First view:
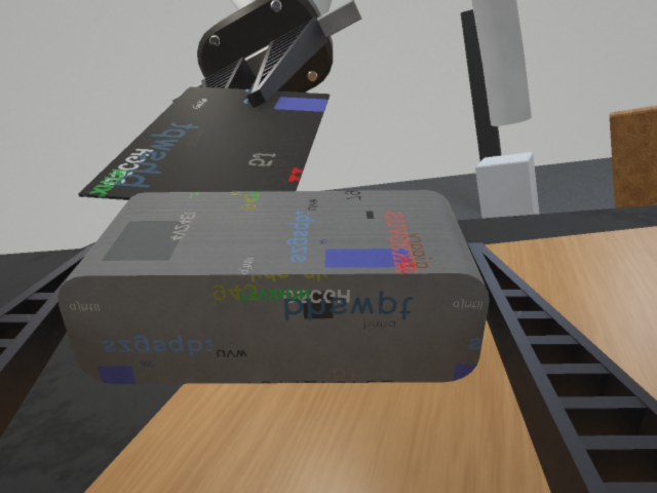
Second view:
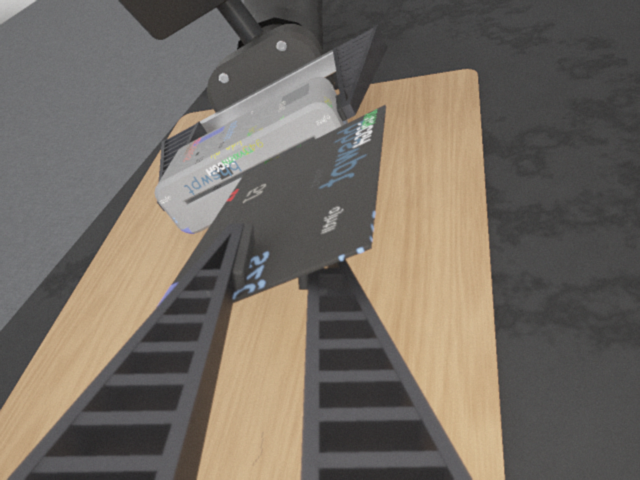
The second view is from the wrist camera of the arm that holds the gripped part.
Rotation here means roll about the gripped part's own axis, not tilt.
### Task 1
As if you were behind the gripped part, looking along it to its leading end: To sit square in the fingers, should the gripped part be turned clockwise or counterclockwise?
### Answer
Clockwise
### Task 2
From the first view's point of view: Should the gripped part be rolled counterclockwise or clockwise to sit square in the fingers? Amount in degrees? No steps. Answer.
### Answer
Counterclockwise, 28.0°
